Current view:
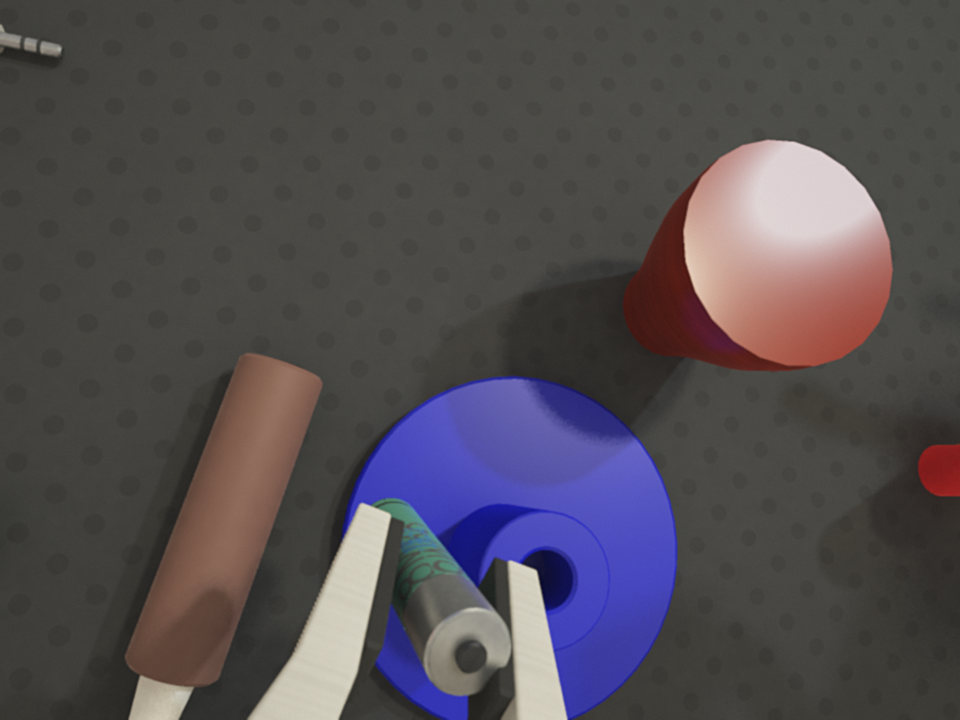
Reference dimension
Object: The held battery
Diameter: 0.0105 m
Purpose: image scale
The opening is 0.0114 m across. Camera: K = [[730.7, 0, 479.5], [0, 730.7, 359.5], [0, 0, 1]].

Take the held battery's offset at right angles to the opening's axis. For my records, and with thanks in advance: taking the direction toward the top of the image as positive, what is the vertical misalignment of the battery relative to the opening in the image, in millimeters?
+11.2 mm
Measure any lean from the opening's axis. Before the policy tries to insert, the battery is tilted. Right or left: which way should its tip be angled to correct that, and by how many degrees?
Right, 7 degrees
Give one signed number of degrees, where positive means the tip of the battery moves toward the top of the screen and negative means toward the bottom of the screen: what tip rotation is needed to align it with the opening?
-15
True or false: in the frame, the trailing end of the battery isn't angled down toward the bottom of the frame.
False
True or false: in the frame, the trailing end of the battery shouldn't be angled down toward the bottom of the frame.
True
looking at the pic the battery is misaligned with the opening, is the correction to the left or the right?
to the right
